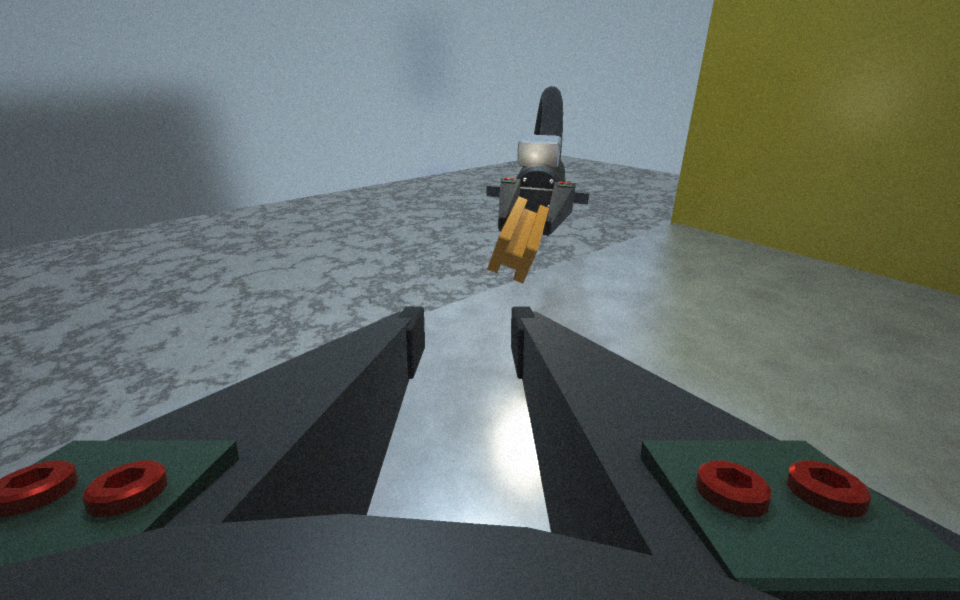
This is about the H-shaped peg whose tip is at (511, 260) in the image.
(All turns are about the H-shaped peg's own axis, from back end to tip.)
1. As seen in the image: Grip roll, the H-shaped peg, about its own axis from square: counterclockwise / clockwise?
Clockwise

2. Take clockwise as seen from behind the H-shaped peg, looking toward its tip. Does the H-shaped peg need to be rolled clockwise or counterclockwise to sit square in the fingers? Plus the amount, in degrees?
Clockwise, 17°

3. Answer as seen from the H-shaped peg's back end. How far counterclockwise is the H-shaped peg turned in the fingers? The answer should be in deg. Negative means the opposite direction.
17

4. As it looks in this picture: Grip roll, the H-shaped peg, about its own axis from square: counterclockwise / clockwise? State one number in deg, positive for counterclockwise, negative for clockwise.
-17
